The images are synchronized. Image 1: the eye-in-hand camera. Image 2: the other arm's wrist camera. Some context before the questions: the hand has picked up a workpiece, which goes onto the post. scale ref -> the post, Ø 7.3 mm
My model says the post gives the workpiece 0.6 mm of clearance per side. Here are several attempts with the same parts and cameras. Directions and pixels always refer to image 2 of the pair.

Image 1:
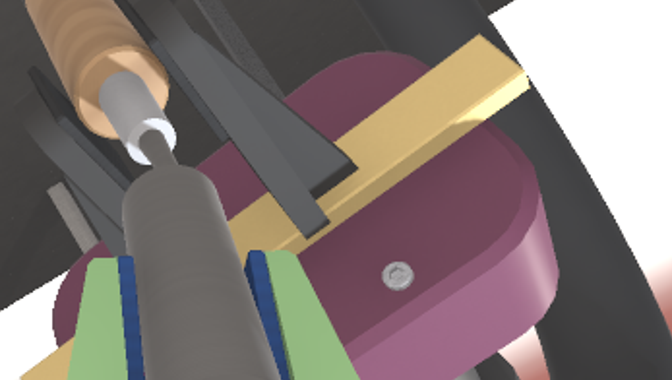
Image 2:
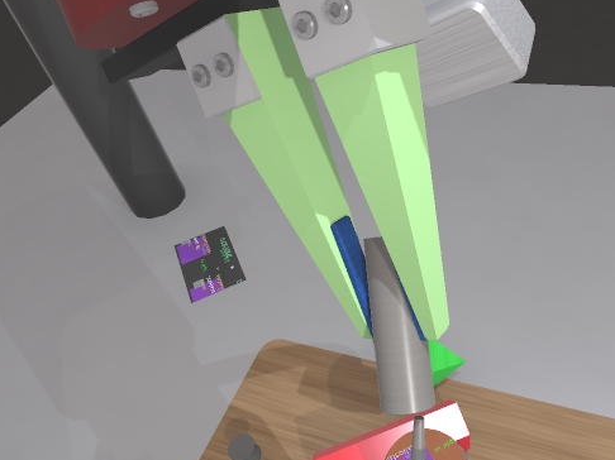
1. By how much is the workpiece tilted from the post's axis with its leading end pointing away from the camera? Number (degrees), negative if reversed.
-5

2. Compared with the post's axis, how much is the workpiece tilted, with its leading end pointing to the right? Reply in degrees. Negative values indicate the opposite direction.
+7
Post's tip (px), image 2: (419, 417)
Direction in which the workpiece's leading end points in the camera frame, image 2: [0.11, 0.99, -0.11]
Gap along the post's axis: 3 mm

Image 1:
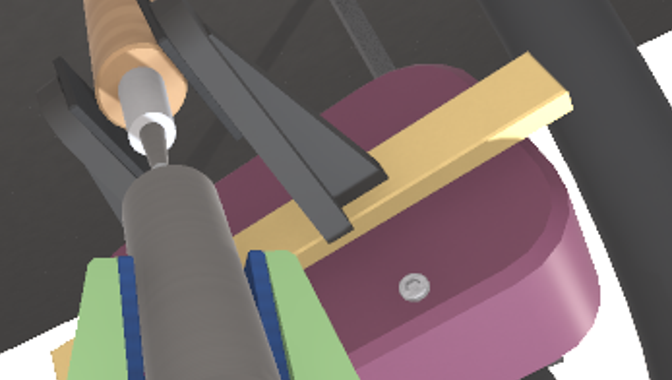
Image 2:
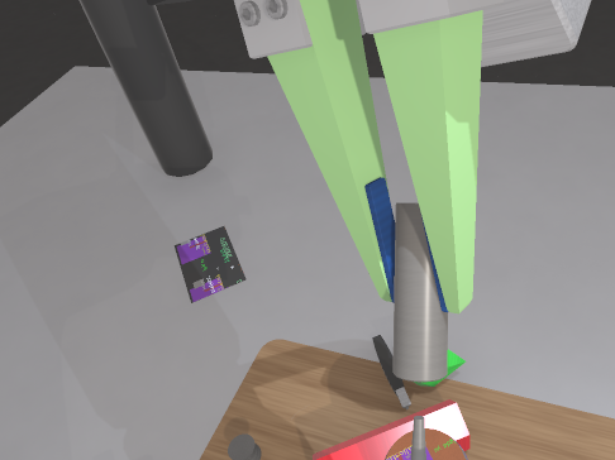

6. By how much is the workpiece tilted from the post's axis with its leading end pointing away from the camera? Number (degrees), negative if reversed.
0

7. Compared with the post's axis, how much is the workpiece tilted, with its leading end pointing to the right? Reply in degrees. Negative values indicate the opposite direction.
0
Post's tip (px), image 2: (419, 417)
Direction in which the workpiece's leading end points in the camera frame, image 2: [-0.02, 1.00, -0.01]
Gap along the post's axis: 9 mm

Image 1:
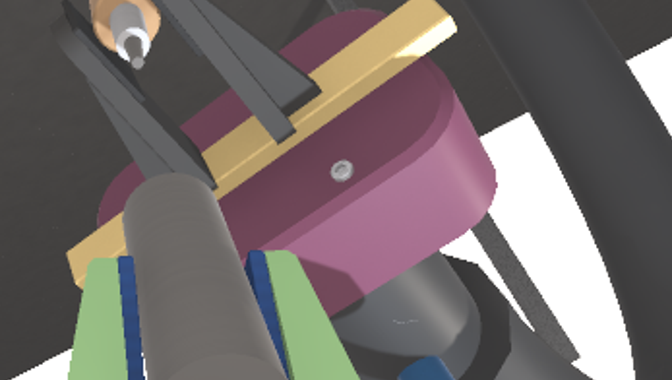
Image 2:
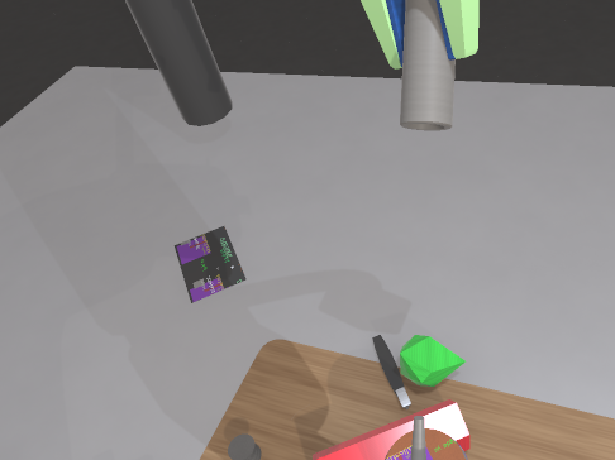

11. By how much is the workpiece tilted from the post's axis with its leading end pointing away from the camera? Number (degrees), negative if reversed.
-2

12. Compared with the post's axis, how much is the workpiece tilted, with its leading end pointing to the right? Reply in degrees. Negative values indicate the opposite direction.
-2
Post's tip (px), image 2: (419, 417)
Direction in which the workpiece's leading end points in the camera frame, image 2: [-0.05, 1.00, -0.05]
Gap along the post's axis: 63 mm

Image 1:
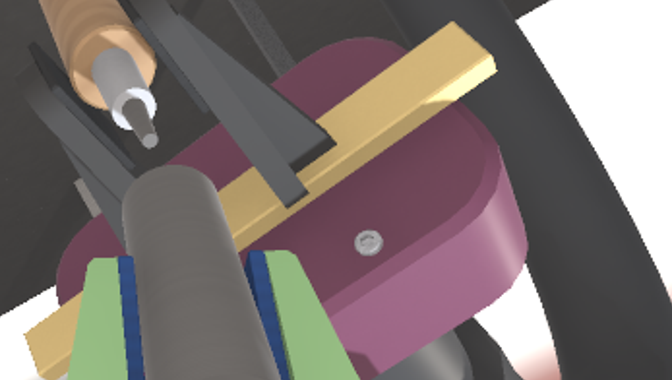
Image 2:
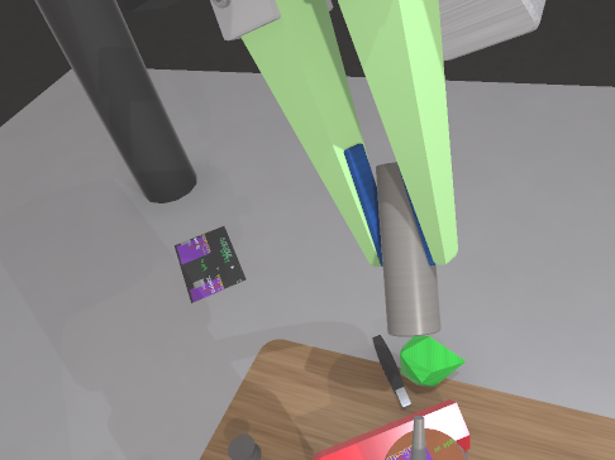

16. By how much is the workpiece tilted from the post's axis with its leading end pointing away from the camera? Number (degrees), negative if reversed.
-4

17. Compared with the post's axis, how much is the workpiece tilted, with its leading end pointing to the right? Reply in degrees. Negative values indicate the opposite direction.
+6
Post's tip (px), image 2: (419, 417)
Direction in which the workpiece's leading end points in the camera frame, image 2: [0.08, 0.99, -0.09]
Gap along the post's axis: 18 mm

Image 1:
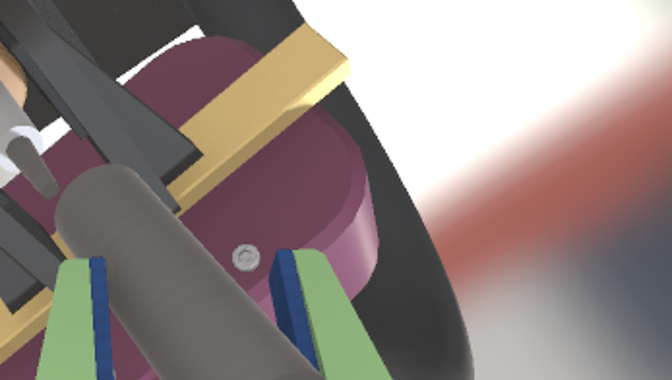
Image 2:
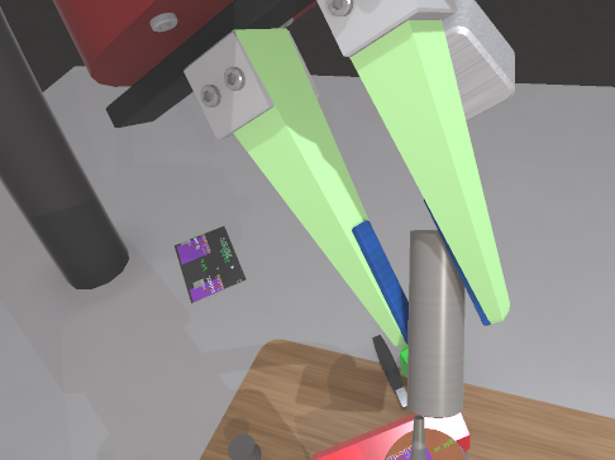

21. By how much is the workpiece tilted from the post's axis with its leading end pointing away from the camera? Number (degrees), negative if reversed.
0

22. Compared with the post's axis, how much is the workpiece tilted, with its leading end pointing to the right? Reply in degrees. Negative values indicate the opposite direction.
0
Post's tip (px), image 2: (419, 417)
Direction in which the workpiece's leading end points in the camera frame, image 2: [-0.02, 1.00, -0.01]
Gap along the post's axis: 4 mm

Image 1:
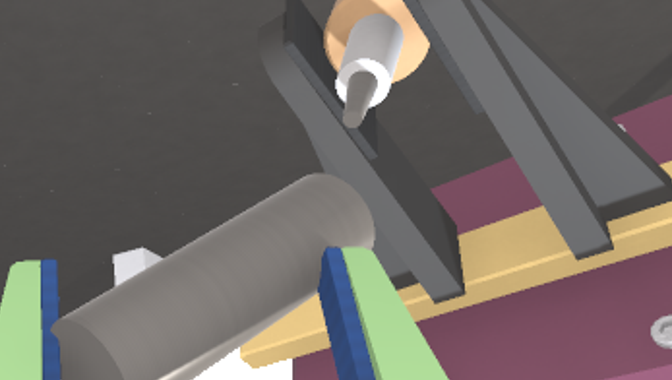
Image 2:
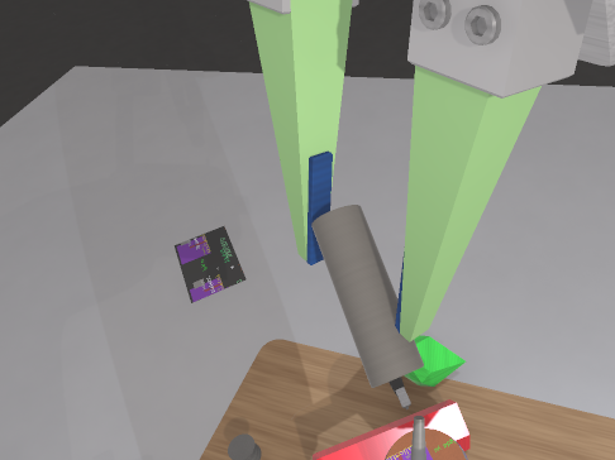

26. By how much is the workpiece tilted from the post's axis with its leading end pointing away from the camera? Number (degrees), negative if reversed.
-17

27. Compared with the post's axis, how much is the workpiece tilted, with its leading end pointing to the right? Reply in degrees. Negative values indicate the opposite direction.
+23
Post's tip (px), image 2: (419, 417)
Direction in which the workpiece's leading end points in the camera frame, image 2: [0.38, 0.88, -0.28]
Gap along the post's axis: 11 mm
